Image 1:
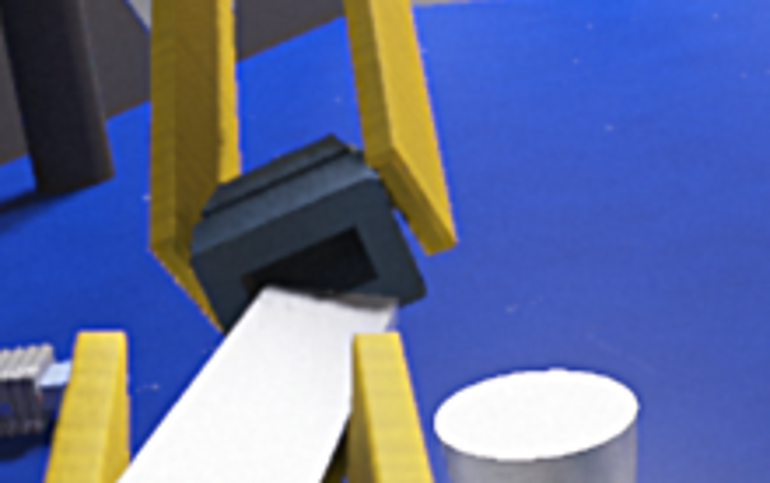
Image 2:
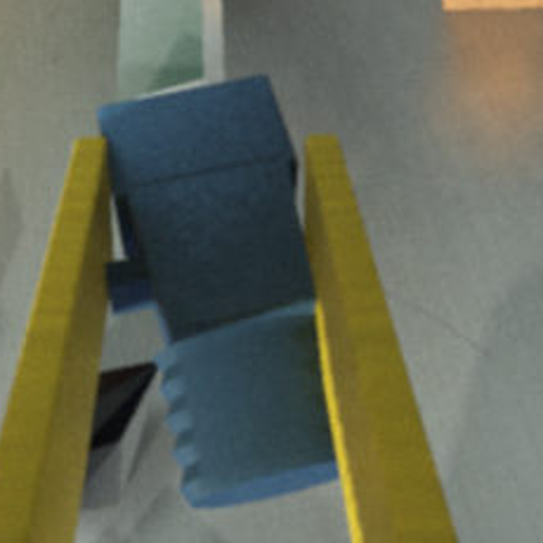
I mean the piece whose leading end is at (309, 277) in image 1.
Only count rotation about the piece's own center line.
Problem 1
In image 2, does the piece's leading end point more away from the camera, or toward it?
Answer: Away

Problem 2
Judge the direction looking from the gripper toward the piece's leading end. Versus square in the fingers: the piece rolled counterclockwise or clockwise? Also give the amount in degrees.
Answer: 1 degree counterclockwise
